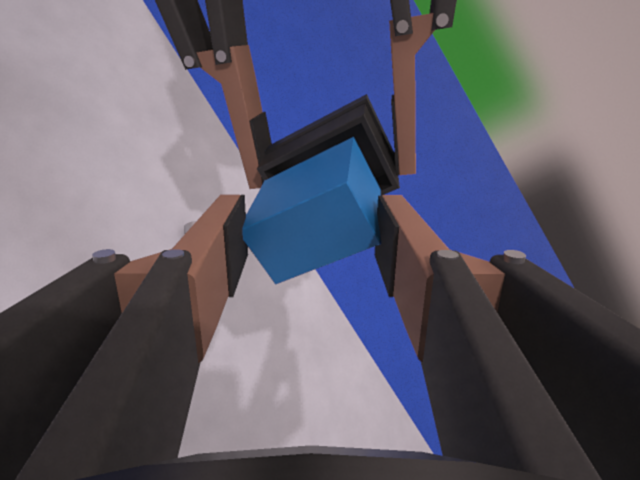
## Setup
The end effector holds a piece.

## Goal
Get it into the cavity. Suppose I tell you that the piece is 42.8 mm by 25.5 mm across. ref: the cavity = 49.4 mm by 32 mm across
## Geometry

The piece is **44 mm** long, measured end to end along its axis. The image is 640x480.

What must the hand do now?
It's lined up and straight, so guide it straight in.
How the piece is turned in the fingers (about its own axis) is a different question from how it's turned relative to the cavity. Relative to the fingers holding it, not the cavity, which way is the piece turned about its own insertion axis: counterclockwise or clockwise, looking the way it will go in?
Counterclockwise
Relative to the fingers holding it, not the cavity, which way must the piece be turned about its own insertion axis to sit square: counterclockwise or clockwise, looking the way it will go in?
Clockwise
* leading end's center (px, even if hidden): [322, 184]
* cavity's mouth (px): [327, 178]
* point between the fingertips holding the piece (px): [311, 225]
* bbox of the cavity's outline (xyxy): [263, 122, 392, 226]
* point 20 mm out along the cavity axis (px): [323, 197]
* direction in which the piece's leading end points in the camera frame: [0.11, -0.53, 0.84]
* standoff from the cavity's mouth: 11.7 mm
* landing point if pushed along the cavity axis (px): [324, 174]
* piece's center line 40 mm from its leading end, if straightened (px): [310, 231]
